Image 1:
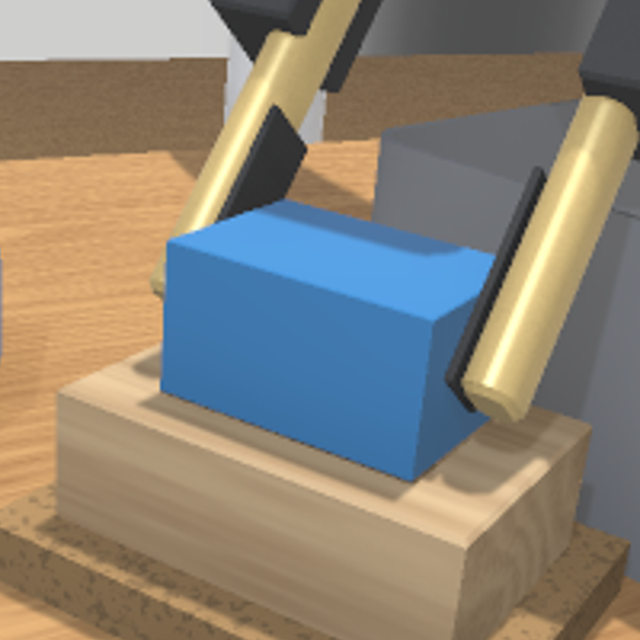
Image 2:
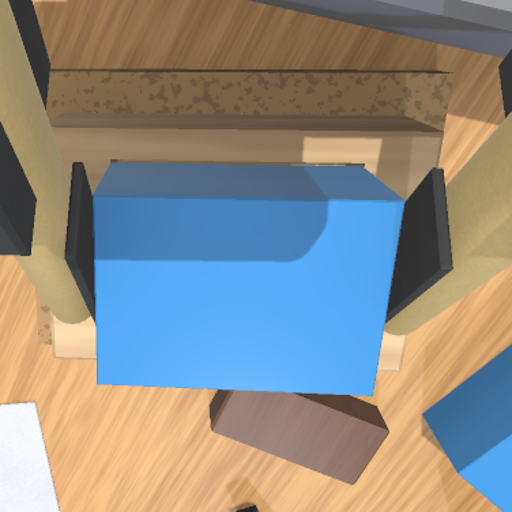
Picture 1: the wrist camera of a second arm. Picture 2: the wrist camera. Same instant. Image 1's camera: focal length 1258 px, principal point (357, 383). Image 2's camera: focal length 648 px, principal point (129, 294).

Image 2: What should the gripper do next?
It's lined up and straight, so slide it straight in.
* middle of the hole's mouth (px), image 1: (336, 401)
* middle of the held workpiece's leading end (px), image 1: (335, 400)
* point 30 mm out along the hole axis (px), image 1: (351, 257)
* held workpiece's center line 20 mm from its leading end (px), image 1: (345, 305)
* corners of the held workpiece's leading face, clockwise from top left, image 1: (160, 391), (274, 334), (503, 409), (411, 483)
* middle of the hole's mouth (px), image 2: (230, 247)
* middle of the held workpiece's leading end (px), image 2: (229, 249)
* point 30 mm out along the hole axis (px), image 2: (239, 297)
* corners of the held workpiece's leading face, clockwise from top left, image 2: (111, 162), (362, 166), (340, 330), (113, 322)
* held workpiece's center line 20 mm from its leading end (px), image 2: (235, 279)
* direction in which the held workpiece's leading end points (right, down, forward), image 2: [0.09, -0.38, 0.92]
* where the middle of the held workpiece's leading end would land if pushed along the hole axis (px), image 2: (229, 248)
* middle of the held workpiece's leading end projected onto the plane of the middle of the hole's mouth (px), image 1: (335, 401)
